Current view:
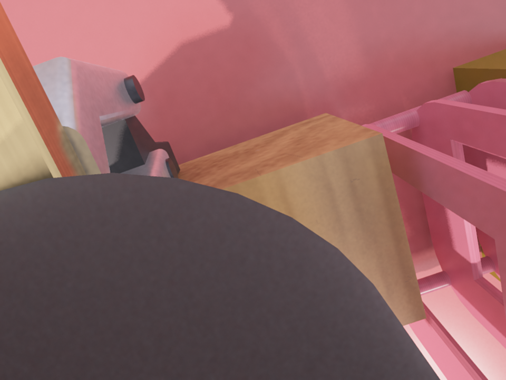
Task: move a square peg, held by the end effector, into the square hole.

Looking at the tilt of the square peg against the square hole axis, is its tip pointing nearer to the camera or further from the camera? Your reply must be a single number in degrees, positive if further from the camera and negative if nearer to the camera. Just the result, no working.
0

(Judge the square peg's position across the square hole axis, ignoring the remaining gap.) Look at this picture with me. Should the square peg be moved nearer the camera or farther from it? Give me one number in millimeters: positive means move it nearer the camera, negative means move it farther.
+5.0 mm

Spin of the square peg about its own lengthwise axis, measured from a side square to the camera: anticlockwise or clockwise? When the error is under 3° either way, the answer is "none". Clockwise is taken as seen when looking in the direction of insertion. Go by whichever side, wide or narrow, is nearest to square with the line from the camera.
Clockwise

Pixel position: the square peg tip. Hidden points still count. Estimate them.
(368, 200)

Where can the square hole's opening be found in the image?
(439, 280)

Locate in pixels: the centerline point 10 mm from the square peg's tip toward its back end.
(327, 214)

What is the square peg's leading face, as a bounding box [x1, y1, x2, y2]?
[325, 112, 426, 318]

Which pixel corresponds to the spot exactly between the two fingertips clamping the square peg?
(187, 247)

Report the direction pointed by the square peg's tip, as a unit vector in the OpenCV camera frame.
[0.94, -0.33, -0.03]

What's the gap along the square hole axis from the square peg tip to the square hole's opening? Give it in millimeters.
5.8 mm

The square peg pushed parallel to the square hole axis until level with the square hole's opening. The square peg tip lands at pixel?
(392, 192)

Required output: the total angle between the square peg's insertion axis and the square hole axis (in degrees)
0
